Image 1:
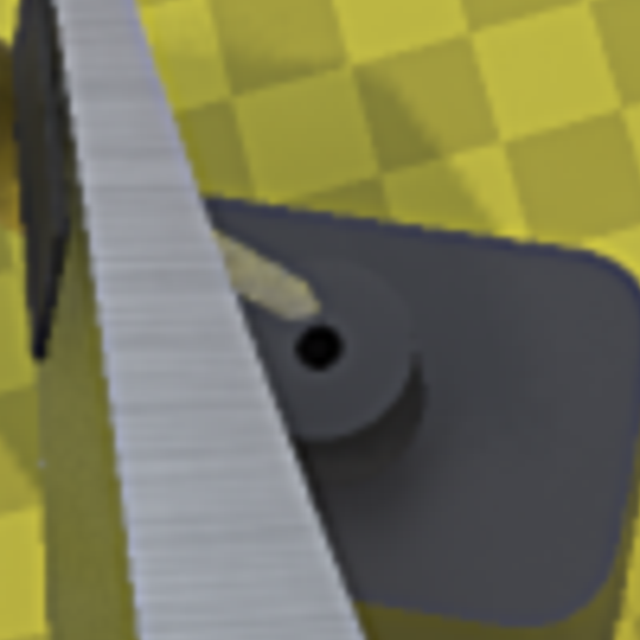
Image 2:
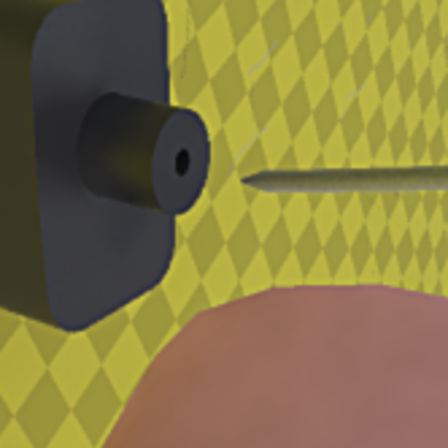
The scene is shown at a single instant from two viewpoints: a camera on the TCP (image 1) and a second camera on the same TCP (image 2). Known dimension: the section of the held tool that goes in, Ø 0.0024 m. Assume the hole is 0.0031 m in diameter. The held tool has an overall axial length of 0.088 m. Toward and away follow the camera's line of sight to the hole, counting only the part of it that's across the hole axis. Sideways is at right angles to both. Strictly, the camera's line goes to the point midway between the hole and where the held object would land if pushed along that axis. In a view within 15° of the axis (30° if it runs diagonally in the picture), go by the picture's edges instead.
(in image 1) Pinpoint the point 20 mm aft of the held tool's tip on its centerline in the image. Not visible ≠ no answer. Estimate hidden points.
[181, 236]
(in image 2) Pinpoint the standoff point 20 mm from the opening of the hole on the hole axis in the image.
[345, 195]
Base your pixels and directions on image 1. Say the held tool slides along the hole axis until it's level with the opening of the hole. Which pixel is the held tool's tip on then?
[325, 355]
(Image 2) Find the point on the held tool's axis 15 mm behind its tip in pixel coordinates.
[351, 180]
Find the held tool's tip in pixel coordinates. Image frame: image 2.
[241, 180]
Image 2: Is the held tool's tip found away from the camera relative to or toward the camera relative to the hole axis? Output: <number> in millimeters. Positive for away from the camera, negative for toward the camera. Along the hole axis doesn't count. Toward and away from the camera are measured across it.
-0.2
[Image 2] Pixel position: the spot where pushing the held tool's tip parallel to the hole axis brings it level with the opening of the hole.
[180, 167]
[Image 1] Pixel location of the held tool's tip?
[314, 311]
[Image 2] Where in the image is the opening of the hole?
[182, 162]
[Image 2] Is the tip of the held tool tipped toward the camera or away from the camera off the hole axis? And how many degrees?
15° away
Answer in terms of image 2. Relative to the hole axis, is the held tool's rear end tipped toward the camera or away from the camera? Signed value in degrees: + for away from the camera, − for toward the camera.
-15
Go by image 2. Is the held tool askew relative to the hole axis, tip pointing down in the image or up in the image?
Down
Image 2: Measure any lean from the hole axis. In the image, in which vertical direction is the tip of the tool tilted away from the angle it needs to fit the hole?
Down
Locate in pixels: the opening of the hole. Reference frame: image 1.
[319, 347]
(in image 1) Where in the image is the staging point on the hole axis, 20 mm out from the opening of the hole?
[286, 226]
